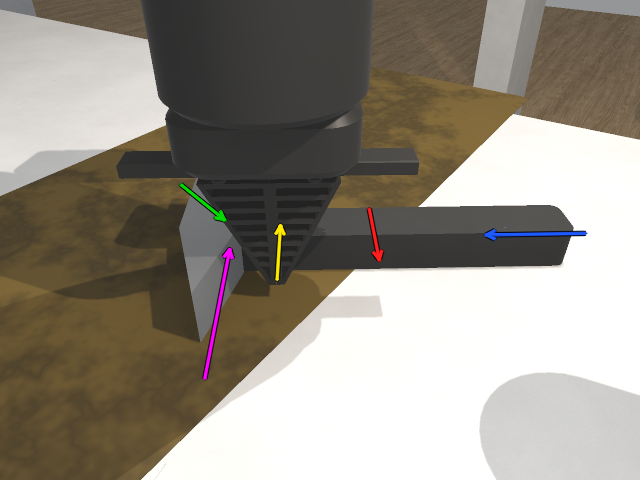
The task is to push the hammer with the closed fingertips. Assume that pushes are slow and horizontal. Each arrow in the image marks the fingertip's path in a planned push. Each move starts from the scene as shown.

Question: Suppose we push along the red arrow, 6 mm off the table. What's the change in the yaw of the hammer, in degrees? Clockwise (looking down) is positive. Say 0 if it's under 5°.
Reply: 22

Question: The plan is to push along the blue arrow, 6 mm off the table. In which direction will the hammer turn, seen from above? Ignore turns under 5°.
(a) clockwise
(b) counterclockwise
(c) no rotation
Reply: c
